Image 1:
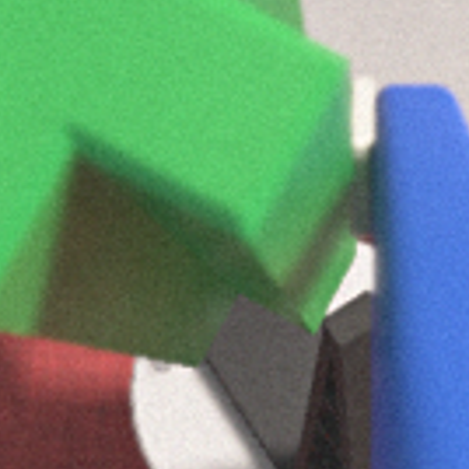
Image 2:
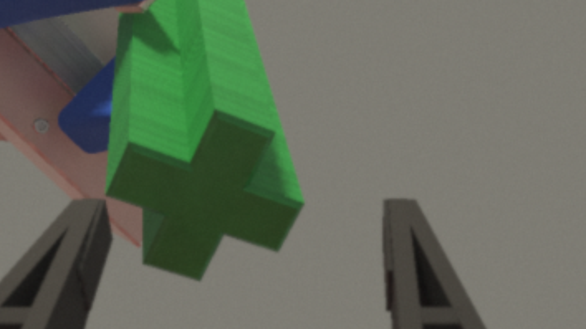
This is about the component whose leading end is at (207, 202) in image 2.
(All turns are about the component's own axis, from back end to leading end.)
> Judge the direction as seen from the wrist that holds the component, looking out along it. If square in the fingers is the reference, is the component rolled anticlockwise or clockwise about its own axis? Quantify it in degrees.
clockwise, 28 deg

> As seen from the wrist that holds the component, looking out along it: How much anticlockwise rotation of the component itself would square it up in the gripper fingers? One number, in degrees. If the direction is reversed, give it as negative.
28

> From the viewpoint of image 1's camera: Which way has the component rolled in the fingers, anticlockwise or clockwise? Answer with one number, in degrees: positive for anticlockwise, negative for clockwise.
-28

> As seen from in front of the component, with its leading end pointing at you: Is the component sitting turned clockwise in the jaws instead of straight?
no
